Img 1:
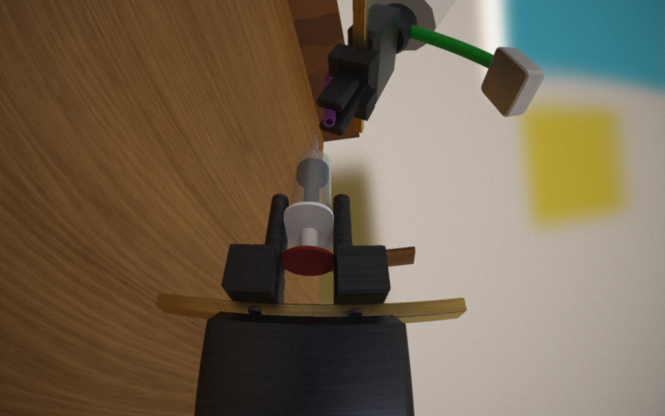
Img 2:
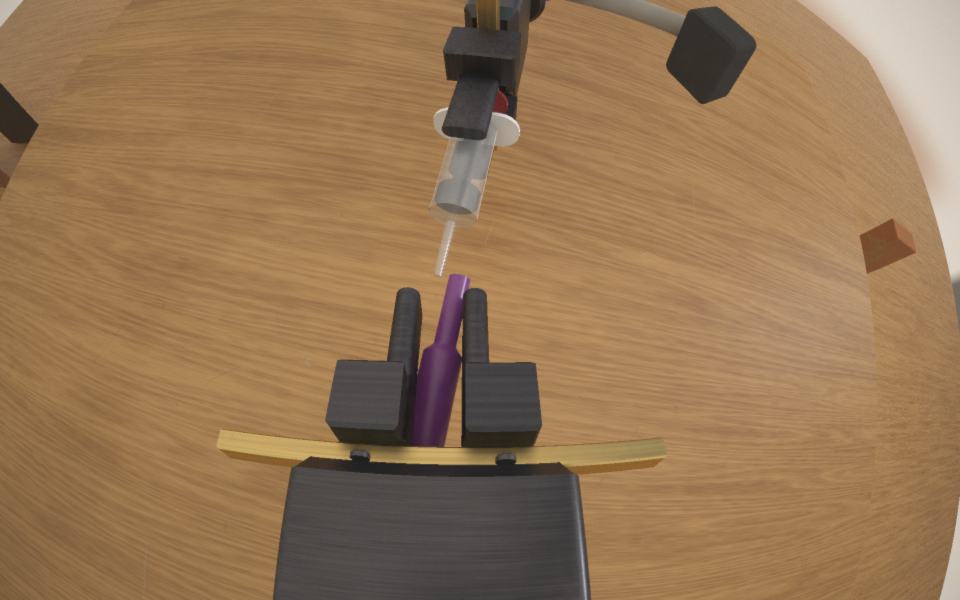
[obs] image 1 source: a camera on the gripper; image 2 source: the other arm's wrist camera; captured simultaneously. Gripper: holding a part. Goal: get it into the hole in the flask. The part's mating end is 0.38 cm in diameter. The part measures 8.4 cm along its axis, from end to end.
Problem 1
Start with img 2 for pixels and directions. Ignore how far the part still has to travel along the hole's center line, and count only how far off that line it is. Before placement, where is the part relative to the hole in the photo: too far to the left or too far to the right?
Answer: It's too far to the left.
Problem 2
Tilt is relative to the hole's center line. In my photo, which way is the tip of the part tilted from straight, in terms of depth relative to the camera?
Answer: Away from the camera
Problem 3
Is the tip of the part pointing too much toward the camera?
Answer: No
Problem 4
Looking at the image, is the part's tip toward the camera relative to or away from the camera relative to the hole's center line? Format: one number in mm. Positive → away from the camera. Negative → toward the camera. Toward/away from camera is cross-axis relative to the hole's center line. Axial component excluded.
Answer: 9.7
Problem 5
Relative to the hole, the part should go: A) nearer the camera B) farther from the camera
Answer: A
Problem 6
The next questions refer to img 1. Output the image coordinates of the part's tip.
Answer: (315, 136)
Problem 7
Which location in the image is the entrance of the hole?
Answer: (329, 121)
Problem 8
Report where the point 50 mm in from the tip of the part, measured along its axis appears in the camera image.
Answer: (311, 199)
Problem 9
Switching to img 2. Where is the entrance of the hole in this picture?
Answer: (459, 278)
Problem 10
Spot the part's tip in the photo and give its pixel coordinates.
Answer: (437, 276)
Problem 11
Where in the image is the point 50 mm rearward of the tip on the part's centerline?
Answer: (466, 161)
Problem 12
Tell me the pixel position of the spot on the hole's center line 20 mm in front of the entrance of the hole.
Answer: (471, 225)
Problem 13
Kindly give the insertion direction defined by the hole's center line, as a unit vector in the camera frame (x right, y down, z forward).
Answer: [-0.19, 0.93, -0.31]
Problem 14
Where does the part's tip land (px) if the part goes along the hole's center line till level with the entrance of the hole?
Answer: (436, 282)
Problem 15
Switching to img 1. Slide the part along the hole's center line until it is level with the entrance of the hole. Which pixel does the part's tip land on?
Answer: (315, 134)
